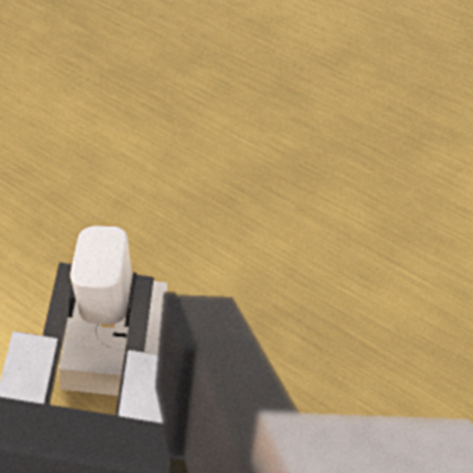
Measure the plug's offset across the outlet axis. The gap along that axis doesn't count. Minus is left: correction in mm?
5.8 mm
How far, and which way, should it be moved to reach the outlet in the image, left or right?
5.8 mm right
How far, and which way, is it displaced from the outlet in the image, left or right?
5.8 mm left
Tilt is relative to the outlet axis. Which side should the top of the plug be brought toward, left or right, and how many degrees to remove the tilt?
Right, 7°
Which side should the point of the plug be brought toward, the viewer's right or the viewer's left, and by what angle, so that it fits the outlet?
The viewer's left, 7°
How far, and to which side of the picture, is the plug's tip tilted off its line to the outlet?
7° to the right
